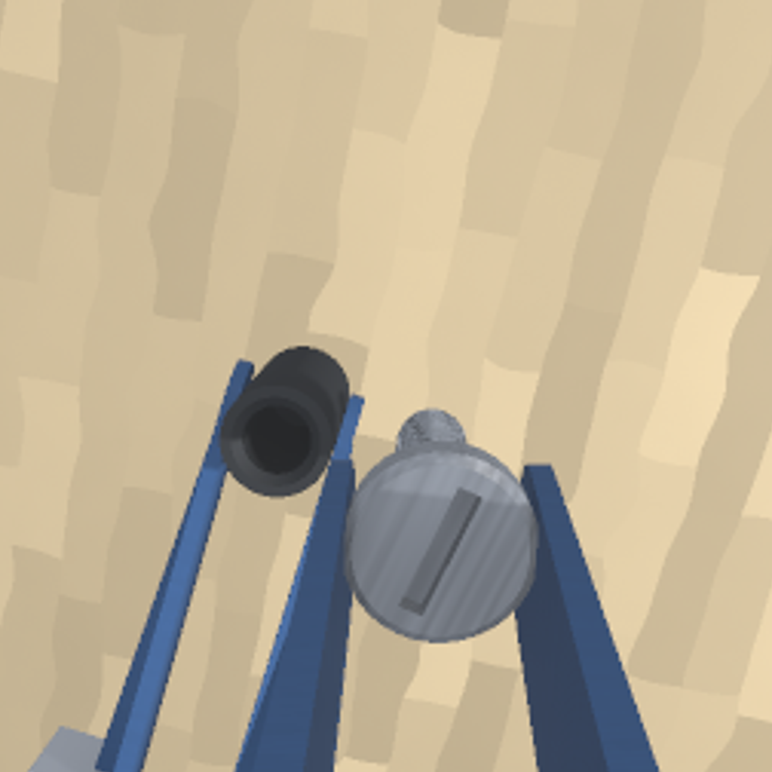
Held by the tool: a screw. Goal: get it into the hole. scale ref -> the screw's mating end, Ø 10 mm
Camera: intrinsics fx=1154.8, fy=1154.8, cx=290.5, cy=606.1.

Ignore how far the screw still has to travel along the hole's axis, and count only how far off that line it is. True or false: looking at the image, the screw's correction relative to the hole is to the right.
False
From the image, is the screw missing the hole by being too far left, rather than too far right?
No
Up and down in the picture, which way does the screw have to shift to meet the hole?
Down
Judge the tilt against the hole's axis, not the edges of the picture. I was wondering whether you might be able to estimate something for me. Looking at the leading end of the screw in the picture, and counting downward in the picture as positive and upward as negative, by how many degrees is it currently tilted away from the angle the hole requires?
+2°
